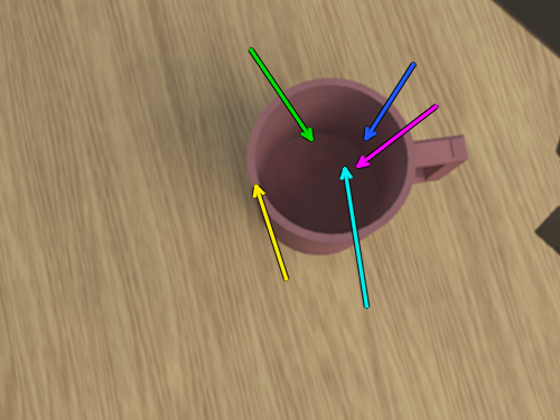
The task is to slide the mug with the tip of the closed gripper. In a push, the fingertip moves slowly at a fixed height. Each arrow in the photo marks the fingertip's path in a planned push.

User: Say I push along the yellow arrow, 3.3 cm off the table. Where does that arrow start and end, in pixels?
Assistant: From (286, 279) to (256, 186)

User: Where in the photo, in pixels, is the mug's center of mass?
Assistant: (334, 177)

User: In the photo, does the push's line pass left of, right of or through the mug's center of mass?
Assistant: Left of it

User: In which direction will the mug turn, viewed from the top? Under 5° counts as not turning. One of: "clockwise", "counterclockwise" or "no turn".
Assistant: clockwise
